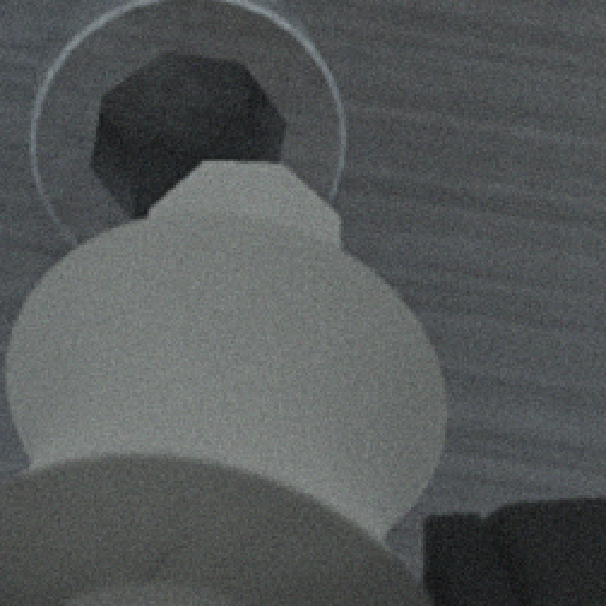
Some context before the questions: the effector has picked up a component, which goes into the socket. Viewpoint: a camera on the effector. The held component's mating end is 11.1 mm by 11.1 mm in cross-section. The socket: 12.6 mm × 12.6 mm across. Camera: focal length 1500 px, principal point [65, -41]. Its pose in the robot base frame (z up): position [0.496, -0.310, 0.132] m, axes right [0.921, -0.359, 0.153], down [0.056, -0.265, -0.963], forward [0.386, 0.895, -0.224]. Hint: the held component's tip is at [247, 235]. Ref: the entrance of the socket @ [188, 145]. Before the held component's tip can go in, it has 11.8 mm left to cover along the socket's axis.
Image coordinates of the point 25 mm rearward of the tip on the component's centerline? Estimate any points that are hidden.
[201, 518]

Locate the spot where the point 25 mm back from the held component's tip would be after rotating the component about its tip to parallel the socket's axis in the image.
[312, 467]

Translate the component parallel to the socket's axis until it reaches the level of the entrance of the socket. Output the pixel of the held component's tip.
[227, 164]

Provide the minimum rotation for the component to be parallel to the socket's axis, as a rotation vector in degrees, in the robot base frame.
[-8, 3, 10]

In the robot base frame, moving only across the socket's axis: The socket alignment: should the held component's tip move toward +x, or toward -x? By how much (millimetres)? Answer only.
-x, 2.6 mm

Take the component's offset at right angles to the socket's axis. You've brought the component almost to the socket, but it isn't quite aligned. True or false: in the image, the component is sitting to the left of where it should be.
False

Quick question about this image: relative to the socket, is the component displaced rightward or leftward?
It's displaced rightward.

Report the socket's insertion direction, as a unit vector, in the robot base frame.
[0.37, 0.93, 0.00]

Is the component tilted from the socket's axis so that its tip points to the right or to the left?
right

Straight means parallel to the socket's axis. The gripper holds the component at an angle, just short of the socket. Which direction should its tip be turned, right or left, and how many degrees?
Left, 12.3 degrees

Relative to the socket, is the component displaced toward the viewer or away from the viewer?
Away from the viewer

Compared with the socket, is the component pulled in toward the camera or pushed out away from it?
Pushed out

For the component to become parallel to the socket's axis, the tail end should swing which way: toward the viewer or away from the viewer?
toward

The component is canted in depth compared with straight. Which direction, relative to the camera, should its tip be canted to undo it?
Away from the camera

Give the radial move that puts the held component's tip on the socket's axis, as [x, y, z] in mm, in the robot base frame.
[-2.6, 1.0, 0.9]

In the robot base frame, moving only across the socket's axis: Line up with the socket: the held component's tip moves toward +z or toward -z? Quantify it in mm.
+z, 0.9 mm
